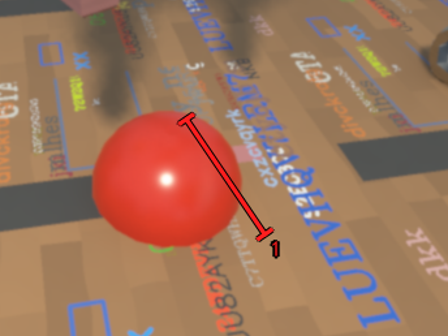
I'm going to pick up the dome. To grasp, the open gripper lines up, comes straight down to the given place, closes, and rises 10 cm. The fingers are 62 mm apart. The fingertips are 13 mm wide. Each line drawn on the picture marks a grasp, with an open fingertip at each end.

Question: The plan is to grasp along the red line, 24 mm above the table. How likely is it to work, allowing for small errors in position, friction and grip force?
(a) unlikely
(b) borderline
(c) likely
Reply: a
